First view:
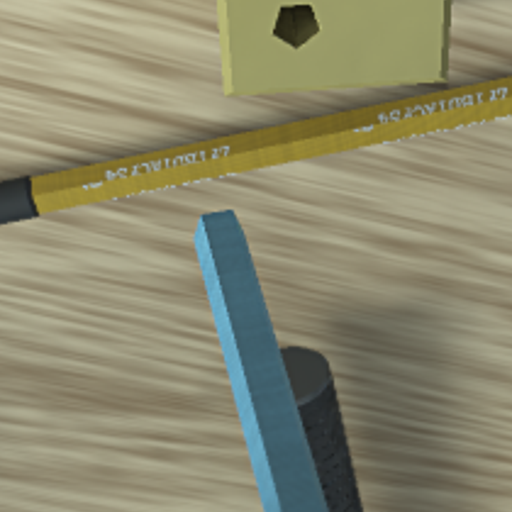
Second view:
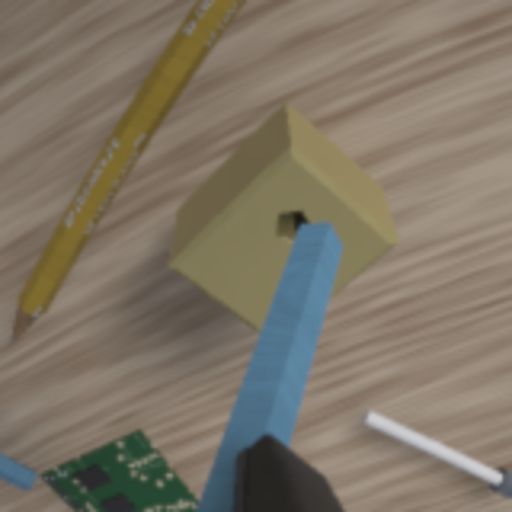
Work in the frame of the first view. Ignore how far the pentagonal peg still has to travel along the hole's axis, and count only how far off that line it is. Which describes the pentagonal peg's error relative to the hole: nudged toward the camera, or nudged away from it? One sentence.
It's nudged away from the camera.

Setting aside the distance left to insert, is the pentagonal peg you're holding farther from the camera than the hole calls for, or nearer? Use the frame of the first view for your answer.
Farther

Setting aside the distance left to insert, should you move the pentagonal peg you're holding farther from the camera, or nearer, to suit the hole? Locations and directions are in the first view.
Nearer

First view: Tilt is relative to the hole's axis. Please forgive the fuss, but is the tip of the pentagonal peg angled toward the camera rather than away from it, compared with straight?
Yes

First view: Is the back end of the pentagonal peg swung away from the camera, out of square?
Yes

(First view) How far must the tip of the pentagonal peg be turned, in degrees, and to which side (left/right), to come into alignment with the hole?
9 degrees, right

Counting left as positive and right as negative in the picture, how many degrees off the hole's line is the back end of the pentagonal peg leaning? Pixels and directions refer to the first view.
-9°

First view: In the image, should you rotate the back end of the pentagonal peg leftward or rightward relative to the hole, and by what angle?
Leftward, 9°

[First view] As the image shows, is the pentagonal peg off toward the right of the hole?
No

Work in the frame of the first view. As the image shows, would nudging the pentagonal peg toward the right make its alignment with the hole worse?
No
